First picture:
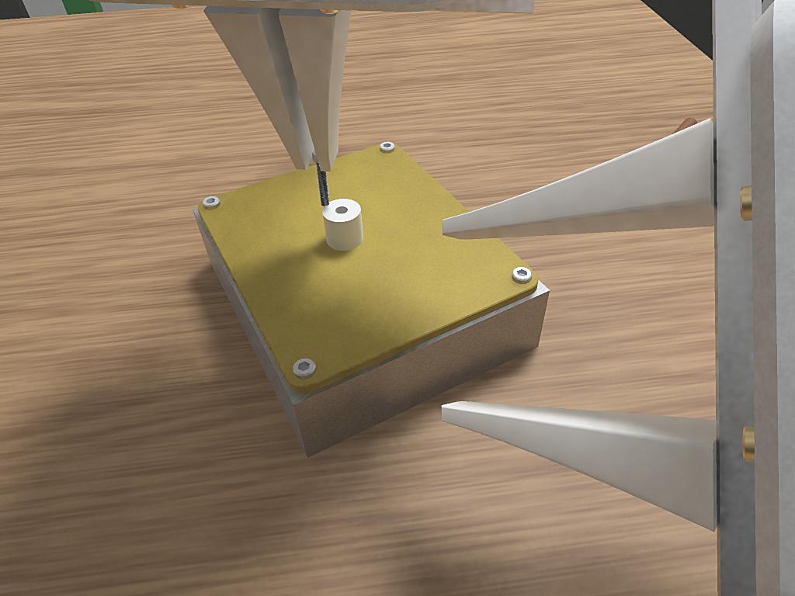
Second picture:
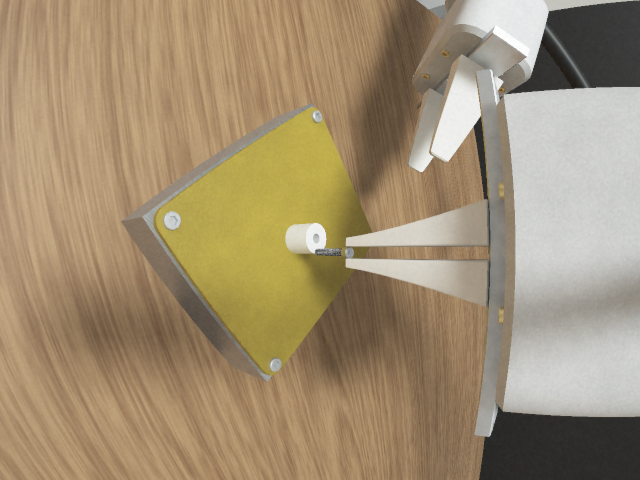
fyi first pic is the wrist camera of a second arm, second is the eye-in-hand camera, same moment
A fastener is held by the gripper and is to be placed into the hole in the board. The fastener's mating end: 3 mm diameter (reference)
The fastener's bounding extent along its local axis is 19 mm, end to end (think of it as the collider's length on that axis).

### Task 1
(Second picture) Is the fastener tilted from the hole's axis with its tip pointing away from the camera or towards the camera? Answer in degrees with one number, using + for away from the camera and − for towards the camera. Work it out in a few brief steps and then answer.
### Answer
Tip at (317, 251)
10 mm back along its center line: (334, 252)
If it were straight, that would be at (336, 252)
The difference has a component of 1.8 px towards the camera
At about 1.6 px/mm, that's 1.8 / 1.6 = 1.1 mm
Its rear end leans asin(1.1 / 10) = 6° that way, so its tip points away from the camera
Final answer: +6
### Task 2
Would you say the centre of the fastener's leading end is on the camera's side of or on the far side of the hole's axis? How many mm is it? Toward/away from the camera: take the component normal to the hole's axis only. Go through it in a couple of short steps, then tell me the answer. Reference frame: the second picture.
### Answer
The second picture: tip at (317, 251), hole at (316, 238)
The first picture: tip at (325, 204), hole at (341, 210)
Let g be the gap along the axis, d the offset away from the second picture's camera, and s the offset downward in the second picture
s ≈ 5.6 mm
In the second picture it looks 0.3 mm out along the axis: 0.74 g + 0.67 d - 0.02 s = 0.3
In the first picture it looks 2.4 mm out along the axis: 0.81 g - 0.56 d + 0.16 s = 2.4
Solving: g = 1.3 mm, d = -0.8 mm
Final answer: camera's side, 0.8 mm
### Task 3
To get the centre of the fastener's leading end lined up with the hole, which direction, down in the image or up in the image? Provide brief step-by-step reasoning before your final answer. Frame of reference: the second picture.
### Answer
Tip at (317, 251), hole at (316, 238)
Gap along the axis ≈ 1.3 mm
Pushed straight in, it lands at (315, 251)
Its miss has a component of 13.4 px down in the image
Scale that way ≈ 2.4 px/mm
Offset = 13.4 / 2.4 = 5.6 mm
Final answer: up
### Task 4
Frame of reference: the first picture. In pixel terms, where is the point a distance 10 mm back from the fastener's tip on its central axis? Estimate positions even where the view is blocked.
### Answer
(322, 177)
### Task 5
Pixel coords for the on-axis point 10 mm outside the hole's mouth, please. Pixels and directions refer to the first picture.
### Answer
(338, 184)
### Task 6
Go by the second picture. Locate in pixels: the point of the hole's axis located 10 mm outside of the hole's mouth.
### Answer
(334, 238)
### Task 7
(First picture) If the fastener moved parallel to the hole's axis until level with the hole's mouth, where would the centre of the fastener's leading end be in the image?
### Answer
(325, 207)
